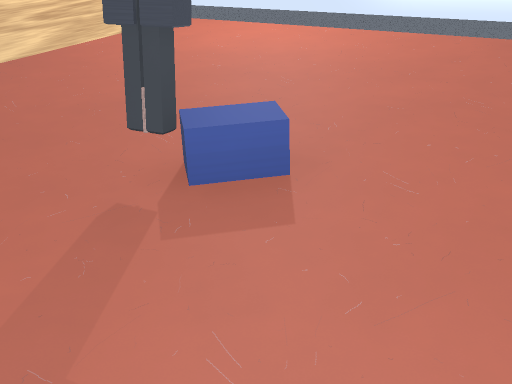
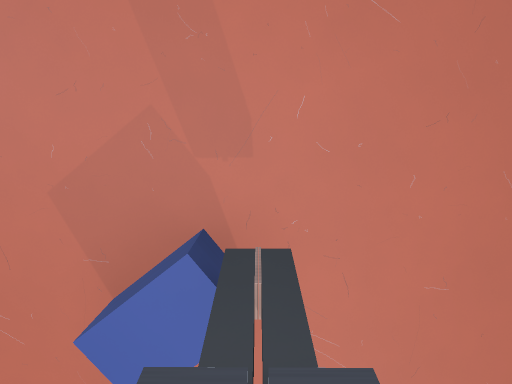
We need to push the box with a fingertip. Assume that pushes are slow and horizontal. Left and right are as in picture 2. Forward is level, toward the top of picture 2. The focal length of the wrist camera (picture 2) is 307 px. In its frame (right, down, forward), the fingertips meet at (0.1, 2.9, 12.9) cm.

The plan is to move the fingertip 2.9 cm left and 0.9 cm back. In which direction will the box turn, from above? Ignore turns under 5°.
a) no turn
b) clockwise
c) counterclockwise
c
